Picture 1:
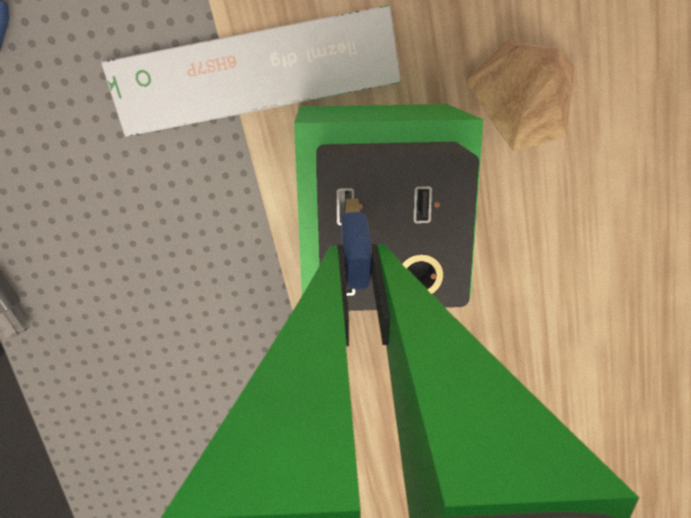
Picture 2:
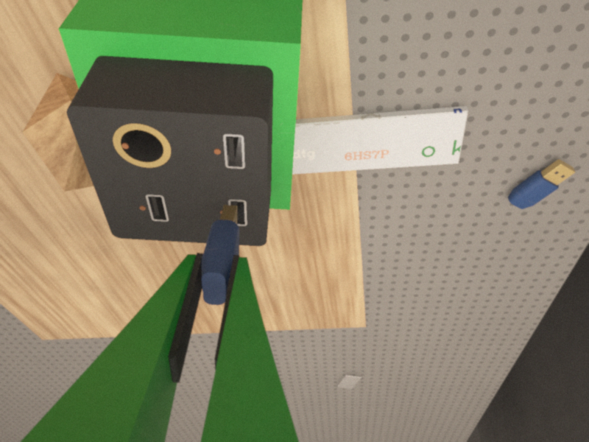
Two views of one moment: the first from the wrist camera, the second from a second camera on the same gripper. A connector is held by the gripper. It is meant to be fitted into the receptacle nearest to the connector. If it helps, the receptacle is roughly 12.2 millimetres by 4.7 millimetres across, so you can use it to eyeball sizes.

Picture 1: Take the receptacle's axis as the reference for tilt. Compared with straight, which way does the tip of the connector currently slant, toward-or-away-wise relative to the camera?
Toward the camera
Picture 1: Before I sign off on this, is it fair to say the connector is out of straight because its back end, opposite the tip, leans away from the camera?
Yes
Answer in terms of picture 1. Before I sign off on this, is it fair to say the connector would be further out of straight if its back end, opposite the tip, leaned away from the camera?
Yes
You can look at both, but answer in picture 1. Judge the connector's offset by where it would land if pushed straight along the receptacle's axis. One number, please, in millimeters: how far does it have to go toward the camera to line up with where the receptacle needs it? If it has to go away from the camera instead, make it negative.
+1 mm
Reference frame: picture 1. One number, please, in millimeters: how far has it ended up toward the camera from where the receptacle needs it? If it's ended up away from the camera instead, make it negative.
-1 mm
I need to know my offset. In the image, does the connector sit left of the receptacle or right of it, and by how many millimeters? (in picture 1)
Right of it, 2 mm
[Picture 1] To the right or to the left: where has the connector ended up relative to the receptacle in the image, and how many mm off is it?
To the right, 2 mm
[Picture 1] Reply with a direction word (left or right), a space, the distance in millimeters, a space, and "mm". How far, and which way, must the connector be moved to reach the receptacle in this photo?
left 2 mm
